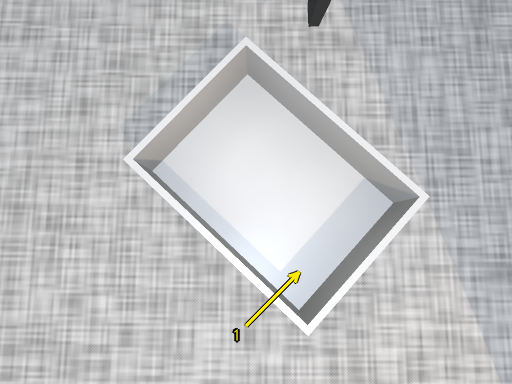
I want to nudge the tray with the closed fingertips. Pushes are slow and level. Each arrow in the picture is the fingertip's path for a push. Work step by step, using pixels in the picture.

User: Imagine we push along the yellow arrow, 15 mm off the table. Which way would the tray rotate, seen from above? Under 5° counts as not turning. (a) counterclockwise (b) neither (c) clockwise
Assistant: Center of mass: (272, 184)
Path: (246, 325) to (298, 273)
Looking along the push, its line passes 51 mm right of the center of mass.
Pushing on the right turns it counterclockwise.
Answer: a
